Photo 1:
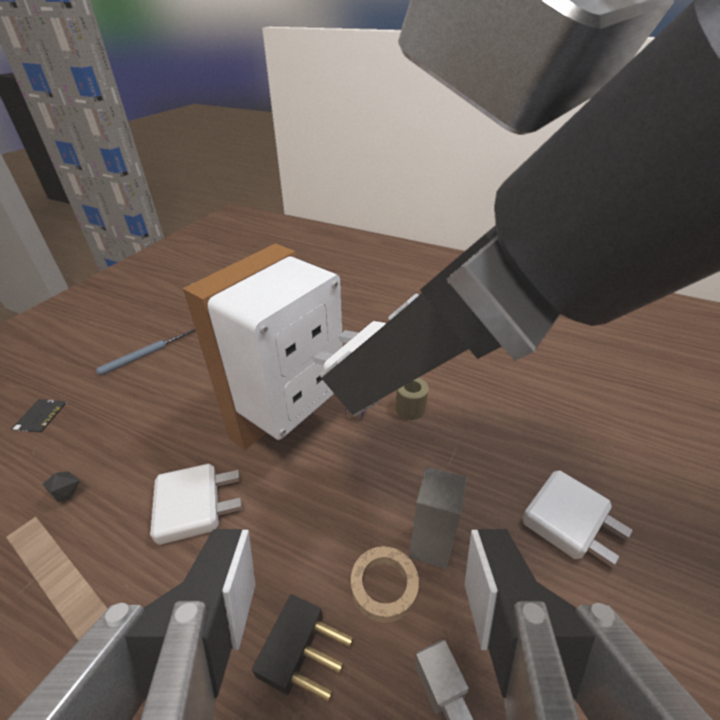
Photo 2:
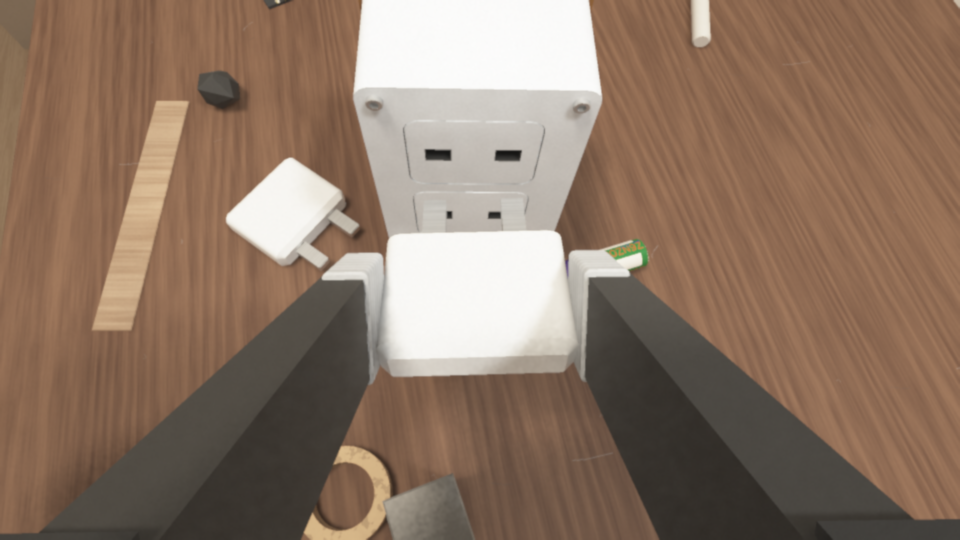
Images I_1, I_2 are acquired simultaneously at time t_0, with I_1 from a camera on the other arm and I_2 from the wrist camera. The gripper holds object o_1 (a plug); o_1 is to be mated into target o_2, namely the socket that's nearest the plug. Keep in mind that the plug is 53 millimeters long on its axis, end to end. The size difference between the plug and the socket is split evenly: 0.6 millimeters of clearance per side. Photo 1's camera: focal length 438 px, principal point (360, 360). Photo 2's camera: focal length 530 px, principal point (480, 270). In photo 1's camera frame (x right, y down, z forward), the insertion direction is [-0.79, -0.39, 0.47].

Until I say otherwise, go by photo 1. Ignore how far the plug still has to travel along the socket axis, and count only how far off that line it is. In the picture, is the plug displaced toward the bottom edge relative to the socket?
No
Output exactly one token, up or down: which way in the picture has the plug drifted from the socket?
up
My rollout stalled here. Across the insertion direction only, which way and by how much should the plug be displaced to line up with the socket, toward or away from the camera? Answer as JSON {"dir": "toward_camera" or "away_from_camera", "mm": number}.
{"dir": "away_from_camera", "mm": 4.7}
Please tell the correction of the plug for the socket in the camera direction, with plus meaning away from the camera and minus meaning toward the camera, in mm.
+4.7 mm
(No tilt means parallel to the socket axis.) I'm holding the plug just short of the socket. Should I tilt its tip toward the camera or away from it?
Toward the camera.
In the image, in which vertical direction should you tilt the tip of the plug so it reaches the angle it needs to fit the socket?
Up
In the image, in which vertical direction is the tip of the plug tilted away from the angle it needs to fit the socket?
Down
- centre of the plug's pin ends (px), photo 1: (329, 346)
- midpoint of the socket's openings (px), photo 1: (304, 340)
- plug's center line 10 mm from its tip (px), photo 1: (342, 348)
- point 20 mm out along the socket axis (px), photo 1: (329, 353)
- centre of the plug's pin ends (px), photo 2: (473, 203)
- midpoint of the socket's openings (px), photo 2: (473, 155)
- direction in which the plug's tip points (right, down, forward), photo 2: [-0.03, -0.78, 0.63]
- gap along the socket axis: 20.8 mm
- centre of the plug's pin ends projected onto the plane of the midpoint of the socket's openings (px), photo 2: (472, 143)
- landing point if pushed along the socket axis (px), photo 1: (302, 332)
